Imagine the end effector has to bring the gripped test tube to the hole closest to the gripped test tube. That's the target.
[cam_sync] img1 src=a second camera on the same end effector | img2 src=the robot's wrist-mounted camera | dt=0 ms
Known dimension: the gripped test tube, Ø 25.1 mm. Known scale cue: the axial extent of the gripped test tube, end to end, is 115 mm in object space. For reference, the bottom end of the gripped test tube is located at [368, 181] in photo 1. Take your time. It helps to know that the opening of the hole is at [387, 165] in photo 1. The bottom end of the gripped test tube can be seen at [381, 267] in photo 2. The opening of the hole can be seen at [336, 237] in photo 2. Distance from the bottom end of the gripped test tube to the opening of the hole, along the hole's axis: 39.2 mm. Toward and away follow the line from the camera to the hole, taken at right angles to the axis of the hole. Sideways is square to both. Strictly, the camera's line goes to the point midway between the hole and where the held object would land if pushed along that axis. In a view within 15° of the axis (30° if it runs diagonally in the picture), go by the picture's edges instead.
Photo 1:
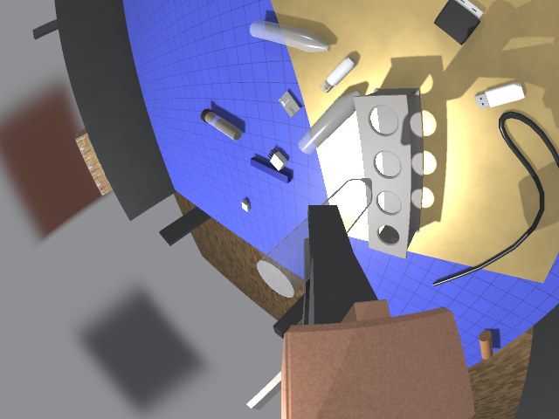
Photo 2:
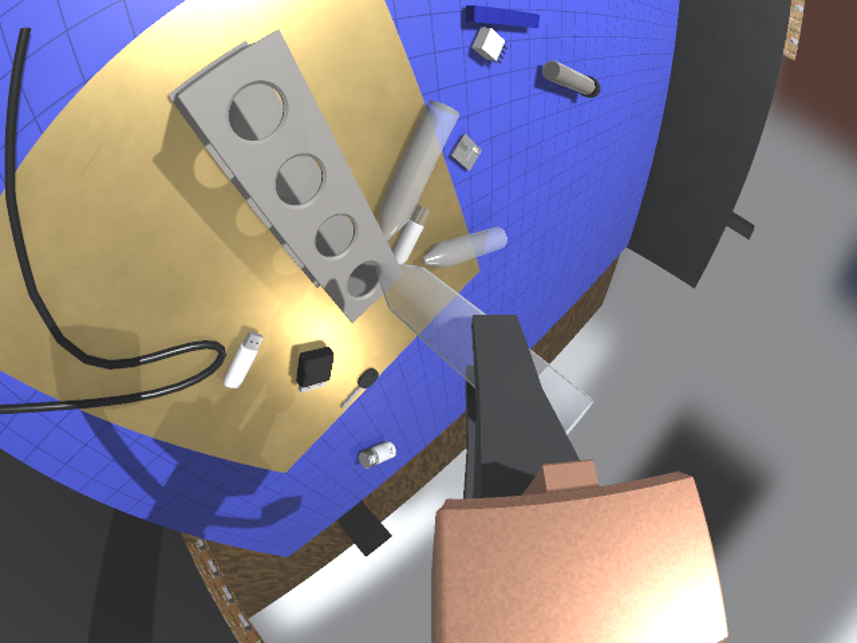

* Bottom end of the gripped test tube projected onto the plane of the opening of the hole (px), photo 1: [385, 163]
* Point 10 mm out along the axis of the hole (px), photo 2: [345, 244]
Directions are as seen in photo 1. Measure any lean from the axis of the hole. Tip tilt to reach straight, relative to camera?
2° toward the camera.
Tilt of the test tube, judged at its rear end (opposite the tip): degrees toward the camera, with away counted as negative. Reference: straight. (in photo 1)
2°
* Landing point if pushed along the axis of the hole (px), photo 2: [340, 237]
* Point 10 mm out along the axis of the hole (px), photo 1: [383, 169]
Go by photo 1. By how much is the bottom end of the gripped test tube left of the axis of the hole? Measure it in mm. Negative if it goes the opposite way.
3
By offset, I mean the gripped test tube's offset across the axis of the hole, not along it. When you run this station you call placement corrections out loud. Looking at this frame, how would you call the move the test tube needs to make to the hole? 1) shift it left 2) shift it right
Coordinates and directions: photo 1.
2
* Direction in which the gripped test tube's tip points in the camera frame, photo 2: [-0.65, -0.56, 0.51]
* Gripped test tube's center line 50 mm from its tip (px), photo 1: [339, 213]
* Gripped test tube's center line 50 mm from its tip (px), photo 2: [449, 324]
